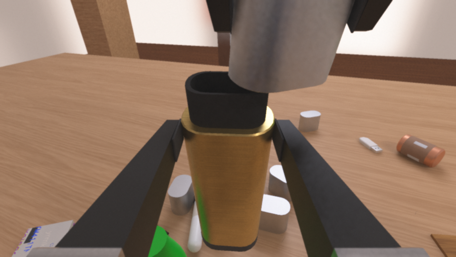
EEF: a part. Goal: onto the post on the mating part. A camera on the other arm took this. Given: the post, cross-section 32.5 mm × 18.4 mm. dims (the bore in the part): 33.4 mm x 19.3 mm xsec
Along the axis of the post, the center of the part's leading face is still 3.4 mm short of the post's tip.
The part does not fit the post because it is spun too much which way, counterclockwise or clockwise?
counterclockwise
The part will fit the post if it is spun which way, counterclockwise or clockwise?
clockwise
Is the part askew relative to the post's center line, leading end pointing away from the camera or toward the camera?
toward
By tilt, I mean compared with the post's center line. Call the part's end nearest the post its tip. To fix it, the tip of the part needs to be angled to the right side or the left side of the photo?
It needs to be angled to the right side.
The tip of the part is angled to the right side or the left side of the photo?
It is angled to the left side.
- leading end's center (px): (277, 75)
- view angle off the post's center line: 62°
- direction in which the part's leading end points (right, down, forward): [-0.07, 0.79, 0.60]
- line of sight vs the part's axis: 67°
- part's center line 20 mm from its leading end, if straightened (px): (285, 16)
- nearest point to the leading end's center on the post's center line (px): (227, 74)
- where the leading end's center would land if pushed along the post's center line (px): (276, 83)
